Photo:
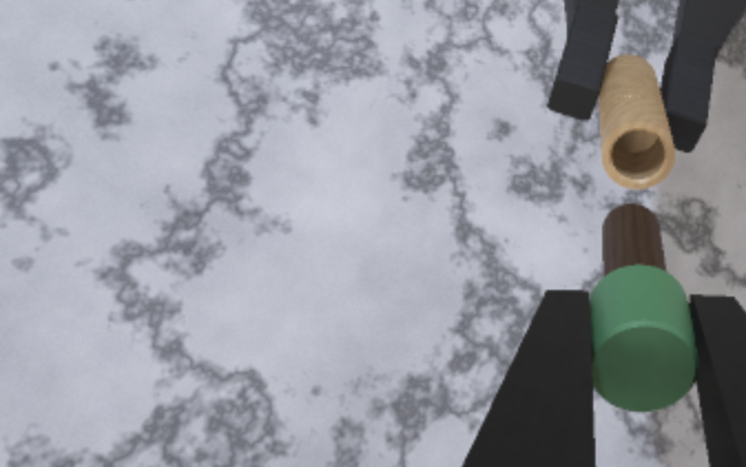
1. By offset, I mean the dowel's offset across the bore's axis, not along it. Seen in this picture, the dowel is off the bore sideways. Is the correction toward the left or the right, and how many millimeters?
Toward the right, 2.8 mm

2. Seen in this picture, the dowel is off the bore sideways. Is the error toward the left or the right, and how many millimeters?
Toward the left, 2.8 mm
